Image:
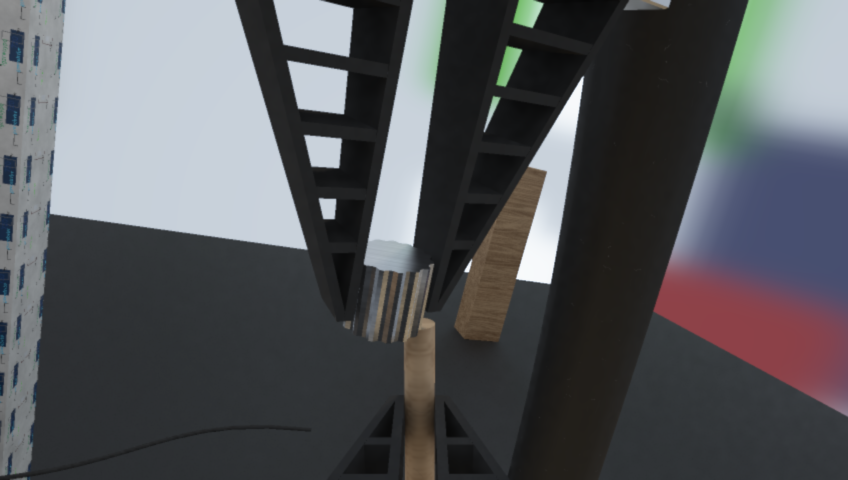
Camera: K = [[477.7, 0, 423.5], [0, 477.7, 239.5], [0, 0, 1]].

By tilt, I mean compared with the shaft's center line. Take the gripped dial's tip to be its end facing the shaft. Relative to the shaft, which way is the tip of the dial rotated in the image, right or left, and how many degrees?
Left, 10 degrees
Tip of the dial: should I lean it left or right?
Right.
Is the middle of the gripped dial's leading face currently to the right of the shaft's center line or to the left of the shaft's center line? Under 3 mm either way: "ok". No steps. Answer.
left
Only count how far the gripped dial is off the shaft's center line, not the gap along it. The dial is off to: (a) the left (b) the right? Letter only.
a
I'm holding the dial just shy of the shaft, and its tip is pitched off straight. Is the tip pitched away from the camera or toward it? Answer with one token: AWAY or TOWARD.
AWAY
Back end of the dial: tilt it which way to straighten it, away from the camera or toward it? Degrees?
Away from the camera, 8°
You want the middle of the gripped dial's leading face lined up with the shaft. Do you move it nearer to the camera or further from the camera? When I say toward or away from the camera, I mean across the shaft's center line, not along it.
further
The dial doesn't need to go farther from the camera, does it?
Yes, it does.
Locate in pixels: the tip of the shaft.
(419, 323)
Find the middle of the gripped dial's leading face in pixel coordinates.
(381, 321)
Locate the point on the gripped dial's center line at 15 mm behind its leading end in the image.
(390, 264)
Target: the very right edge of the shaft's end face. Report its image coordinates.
(434, 323)
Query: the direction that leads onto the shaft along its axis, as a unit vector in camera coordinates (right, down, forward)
[0.00, 0.98, 0.20]
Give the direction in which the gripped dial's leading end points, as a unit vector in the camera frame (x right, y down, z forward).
[-0.18, 0.93, 0.33]
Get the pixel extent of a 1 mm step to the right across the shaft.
3.9
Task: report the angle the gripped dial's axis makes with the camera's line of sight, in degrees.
61°
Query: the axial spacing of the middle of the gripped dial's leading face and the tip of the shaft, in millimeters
2.9 mm
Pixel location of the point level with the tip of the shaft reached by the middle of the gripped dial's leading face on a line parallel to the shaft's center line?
(381, 332)
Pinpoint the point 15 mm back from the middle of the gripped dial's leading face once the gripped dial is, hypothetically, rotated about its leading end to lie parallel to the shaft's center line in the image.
(380, 260)
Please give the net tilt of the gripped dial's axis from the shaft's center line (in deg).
13°
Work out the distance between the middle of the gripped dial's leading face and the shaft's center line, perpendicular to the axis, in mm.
10.8 mm
